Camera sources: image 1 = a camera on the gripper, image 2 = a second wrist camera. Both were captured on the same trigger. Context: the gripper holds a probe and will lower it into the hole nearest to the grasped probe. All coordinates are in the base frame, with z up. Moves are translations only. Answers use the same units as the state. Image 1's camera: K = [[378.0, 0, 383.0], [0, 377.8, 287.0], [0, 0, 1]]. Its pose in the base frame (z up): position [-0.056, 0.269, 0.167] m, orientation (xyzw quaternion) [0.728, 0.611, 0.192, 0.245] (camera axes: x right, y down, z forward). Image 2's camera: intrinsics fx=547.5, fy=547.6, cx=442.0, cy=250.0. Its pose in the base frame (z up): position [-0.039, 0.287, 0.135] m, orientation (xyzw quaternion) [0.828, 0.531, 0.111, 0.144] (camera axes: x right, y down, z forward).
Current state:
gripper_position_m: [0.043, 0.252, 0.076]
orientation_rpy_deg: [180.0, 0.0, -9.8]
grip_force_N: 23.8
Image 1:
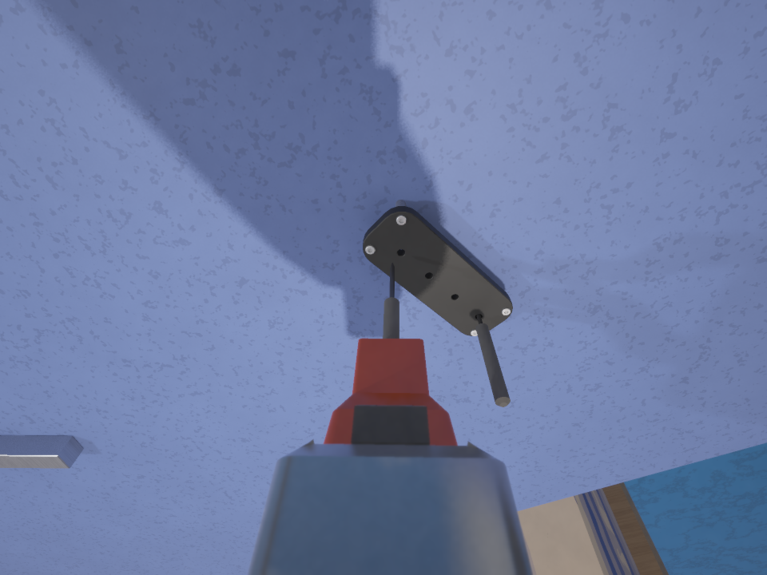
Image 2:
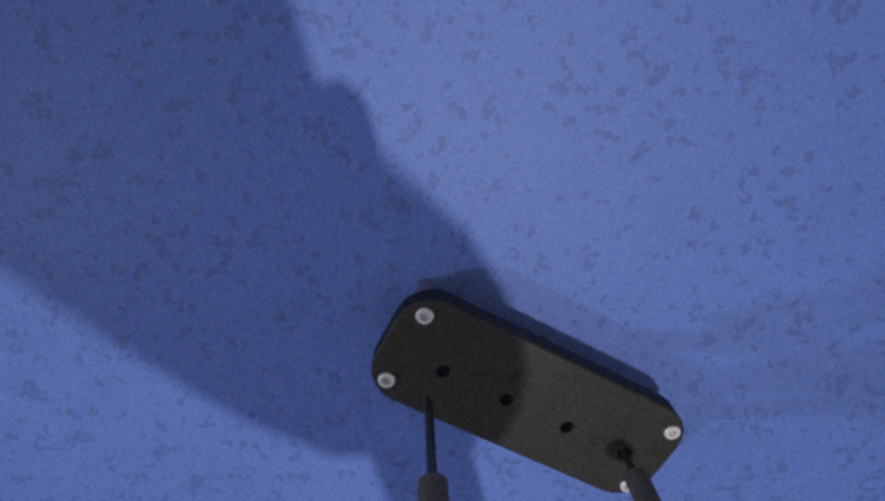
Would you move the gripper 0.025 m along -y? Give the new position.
[0.043, 0.227, 0.076]
